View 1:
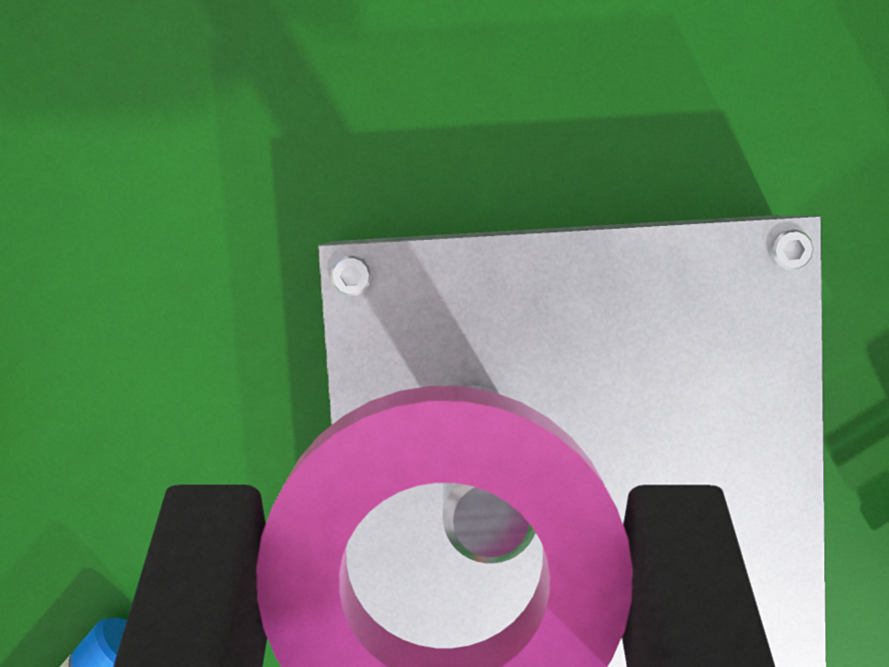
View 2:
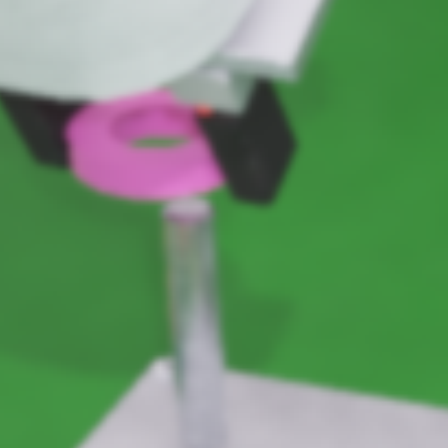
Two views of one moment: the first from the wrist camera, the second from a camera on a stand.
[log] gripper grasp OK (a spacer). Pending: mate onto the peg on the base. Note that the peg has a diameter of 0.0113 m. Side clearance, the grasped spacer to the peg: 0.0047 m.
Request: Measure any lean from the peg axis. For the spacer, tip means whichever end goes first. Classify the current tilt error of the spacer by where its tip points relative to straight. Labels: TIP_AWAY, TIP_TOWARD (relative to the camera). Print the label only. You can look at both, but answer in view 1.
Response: TIP_TOWARD
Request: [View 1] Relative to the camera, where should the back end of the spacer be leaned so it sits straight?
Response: Toward the camera
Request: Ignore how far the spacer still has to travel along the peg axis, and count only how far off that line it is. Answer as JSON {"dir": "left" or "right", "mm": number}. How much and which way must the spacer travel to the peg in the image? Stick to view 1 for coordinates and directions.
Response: {"dir": "right", "mm": 5.4}
